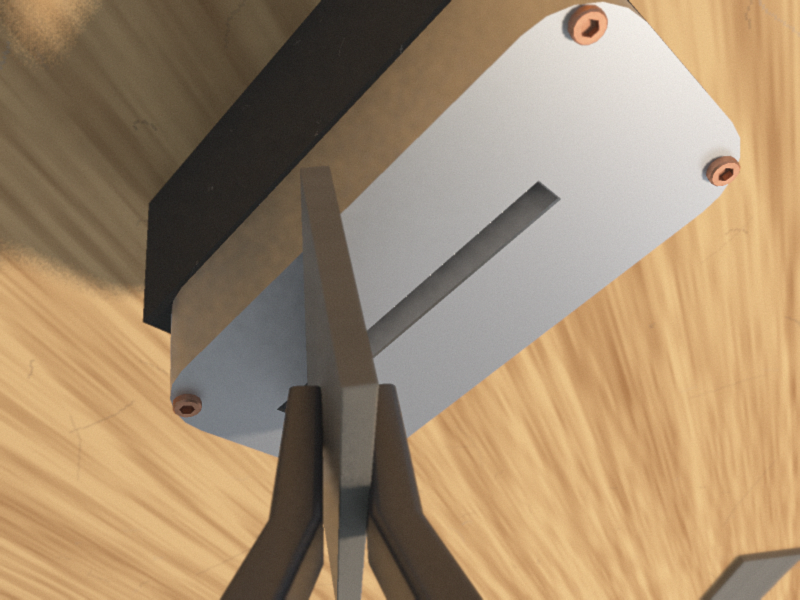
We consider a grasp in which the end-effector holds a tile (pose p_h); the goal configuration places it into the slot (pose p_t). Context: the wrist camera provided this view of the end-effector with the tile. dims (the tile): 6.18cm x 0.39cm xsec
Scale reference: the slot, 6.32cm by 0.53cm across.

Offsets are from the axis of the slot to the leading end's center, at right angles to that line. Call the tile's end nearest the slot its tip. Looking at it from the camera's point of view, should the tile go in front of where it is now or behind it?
behind
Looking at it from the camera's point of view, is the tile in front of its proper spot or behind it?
front
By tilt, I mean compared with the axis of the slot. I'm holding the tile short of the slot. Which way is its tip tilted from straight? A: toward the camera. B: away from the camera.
A
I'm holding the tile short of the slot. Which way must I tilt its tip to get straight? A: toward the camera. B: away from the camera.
B
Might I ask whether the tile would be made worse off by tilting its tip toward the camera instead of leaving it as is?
Yes
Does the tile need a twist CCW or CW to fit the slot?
It needs a 41° twist CW.
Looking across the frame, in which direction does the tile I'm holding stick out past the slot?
To the left.
